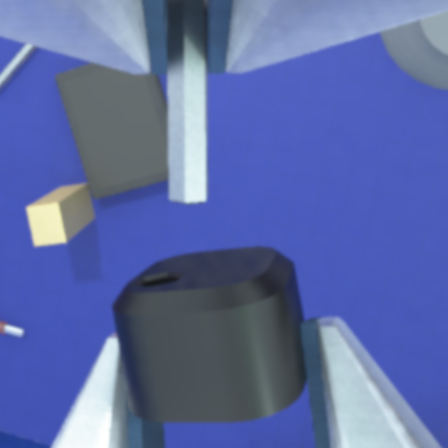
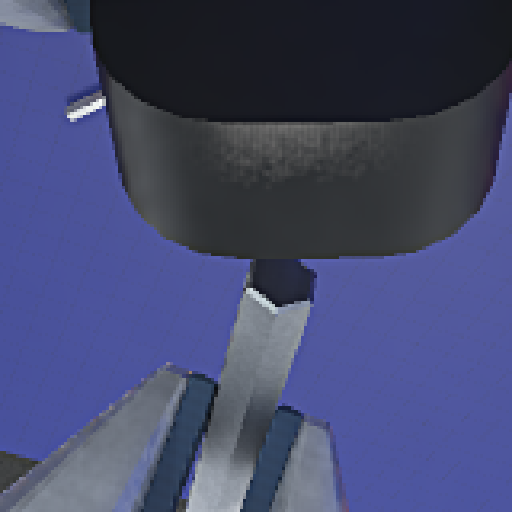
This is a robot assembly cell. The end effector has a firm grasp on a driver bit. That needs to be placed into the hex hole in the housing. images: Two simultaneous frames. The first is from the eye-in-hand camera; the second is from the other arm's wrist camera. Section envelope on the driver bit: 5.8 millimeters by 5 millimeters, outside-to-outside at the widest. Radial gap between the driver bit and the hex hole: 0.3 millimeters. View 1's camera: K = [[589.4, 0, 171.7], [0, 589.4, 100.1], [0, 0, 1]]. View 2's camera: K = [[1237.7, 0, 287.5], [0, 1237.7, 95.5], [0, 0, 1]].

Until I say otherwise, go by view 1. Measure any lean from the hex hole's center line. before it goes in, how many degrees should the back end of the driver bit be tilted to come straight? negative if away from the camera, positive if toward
-7°

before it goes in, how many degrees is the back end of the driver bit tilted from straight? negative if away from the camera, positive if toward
+7°

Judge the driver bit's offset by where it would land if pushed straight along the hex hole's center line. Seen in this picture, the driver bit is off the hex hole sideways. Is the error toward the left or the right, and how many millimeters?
Toward the right, 6 mm

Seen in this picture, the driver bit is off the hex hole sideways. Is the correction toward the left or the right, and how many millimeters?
Toward the left, 6 mm

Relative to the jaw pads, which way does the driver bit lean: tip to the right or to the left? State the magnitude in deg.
0°

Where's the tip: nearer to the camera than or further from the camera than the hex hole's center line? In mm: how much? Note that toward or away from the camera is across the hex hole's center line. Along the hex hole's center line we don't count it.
Nearer, 5 mm

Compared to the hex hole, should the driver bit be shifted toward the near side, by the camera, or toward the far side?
Toward the far side, 5 mm.

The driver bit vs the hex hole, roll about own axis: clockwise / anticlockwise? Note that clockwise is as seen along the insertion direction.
Anticlockwise

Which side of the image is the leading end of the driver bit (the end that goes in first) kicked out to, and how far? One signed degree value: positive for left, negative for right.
9°

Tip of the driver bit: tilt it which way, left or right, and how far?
9° to the right
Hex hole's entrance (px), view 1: (159, 279)
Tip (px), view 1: (189, 200)
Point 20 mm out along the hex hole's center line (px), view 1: (135, 142)
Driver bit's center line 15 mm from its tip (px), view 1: (188, 90)
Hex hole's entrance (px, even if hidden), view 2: (387, 166)
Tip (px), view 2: (282, 279)
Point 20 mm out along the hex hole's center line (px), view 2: (376, 312)
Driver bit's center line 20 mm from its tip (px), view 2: (242, 409)
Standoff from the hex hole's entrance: 11 mm
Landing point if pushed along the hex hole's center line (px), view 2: (278, 194)
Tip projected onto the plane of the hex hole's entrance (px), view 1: (203, 279)

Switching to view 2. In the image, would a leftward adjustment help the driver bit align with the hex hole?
No

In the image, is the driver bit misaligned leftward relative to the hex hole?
Yes

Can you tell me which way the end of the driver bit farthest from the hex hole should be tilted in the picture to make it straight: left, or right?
Right

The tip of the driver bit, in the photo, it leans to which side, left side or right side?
right

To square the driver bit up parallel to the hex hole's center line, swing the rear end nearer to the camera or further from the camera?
Further

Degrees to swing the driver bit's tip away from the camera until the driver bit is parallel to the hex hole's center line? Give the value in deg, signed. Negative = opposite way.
-4
